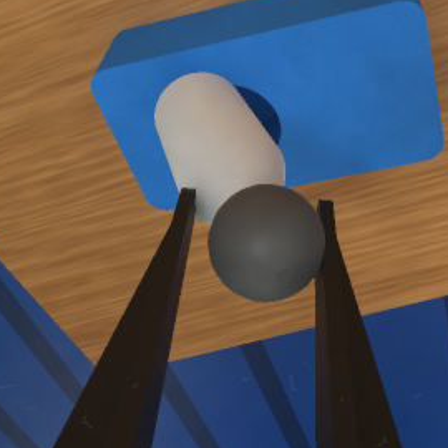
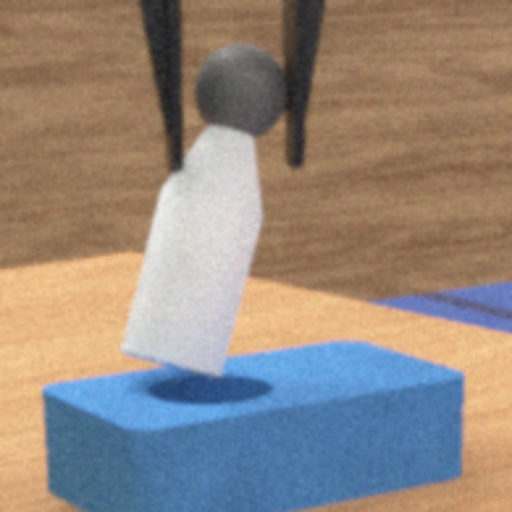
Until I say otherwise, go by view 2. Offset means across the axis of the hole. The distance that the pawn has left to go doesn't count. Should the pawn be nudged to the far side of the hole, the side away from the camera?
No
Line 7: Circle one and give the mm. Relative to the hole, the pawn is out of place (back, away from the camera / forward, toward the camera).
Back, away from the camera, 5.5 mm
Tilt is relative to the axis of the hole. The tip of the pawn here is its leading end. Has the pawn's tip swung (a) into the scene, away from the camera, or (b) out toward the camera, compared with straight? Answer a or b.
b
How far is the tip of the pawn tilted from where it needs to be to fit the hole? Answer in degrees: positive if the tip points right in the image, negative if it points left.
-16°
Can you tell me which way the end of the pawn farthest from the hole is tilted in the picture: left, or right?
Right
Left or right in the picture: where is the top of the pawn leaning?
Right
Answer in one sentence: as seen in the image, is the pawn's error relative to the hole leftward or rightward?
Its error is leftward.
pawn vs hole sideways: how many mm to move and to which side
8.7 mm, right
